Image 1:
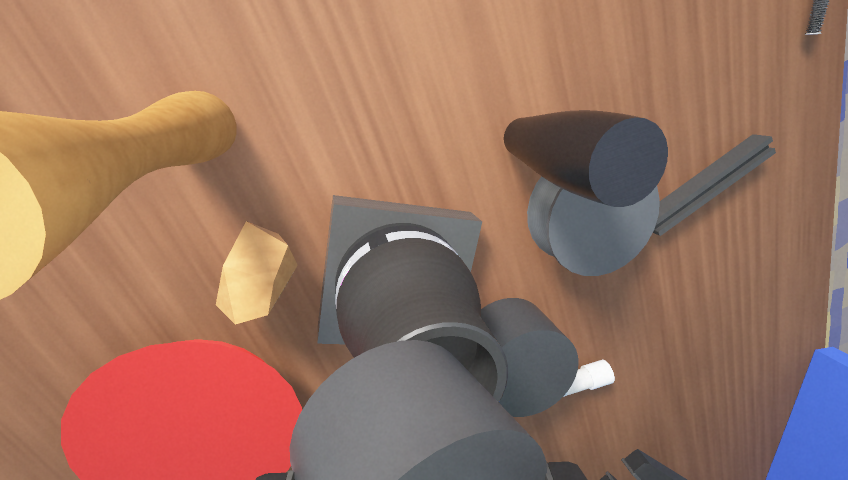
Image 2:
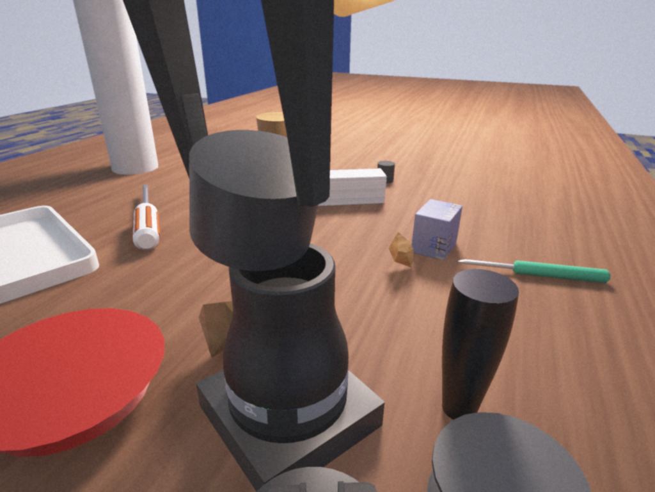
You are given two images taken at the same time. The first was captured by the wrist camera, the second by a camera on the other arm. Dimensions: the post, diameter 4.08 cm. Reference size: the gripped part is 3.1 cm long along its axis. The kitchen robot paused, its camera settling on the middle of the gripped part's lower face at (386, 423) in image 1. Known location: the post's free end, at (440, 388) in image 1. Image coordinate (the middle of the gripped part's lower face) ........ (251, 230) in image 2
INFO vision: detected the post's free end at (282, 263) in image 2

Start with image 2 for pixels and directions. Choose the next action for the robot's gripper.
Swing the gripped part's tail end 9° to the left and 12° further from the camera, pivoting on its leading end. Move the gripped part 11.0 mm to the right and 12.3 mm nearer to the camera. Then guide it straight on.
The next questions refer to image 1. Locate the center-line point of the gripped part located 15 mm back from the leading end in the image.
(413, 469)
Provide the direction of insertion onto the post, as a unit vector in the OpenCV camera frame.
[-0.22, -0.34, 0.92]
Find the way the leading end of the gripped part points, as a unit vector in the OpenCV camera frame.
[-0.47, -0.32, 0.82]
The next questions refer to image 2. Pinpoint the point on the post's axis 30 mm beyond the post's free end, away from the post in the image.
(279, 189)
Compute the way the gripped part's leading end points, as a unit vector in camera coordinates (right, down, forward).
[-0.19, 0.76, 0.62]
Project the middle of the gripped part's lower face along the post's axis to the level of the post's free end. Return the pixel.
(253, 249)
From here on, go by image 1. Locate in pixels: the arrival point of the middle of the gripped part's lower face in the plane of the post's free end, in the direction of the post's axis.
(381, 399)
